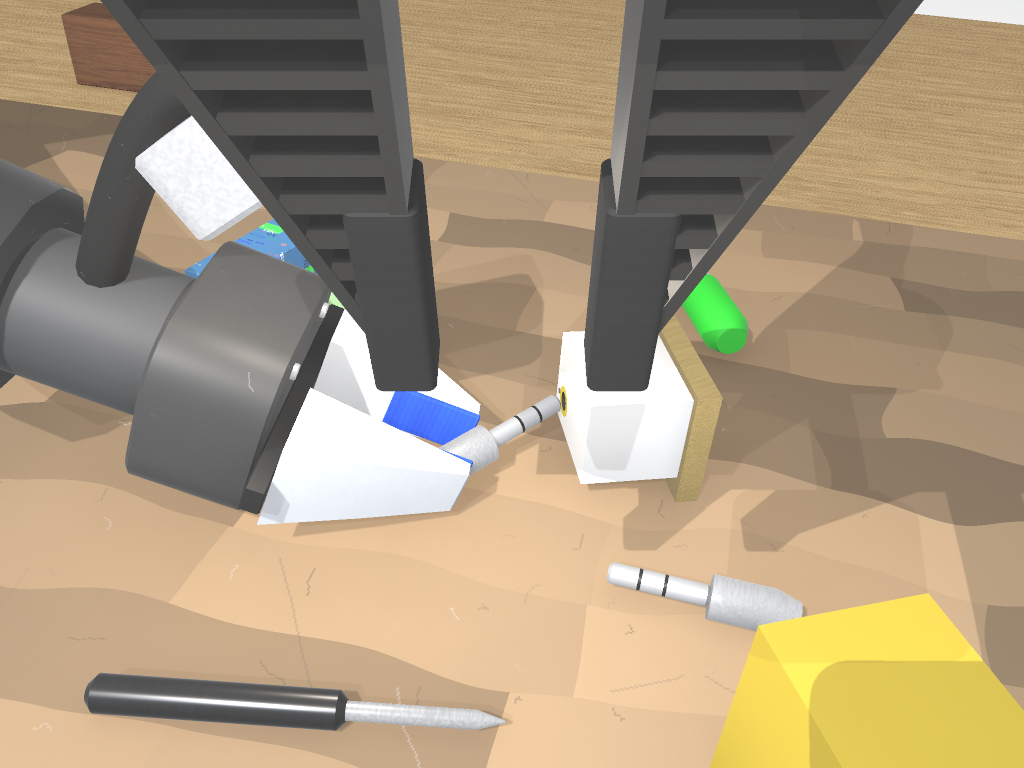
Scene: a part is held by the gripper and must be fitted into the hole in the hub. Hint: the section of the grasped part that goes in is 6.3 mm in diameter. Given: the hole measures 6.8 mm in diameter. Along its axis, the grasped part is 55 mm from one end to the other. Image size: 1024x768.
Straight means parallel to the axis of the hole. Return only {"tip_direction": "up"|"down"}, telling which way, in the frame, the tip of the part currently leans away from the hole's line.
{"tip_direction": "up"}
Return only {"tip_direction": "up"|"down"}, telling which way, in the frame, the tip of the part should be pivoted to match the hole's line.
{"tip_direction": "down"}
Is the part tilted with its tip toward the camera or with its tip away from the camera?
It's tilted 17° with its tip away from the camera.
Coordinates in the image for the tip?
[557, 401]
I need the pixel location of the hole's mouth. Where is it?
[563, 401]
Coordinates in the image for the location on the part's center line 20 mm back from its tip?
[511, 428]
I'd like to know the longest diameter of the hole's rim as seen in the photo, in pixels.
19
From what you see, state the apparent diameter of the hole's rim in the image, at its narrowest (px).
4
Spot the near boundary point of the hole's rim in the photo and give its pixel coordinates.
[565, 401]
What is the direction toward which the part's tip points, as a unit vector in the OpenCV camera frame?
[0.80, -0.44, 0.41]
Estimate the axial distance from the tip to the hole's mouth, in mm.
2
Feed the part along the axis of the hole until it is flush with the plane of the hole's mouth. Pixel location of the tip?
[563, 401]
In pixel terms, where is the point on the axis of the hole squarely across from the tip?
[557, 401]
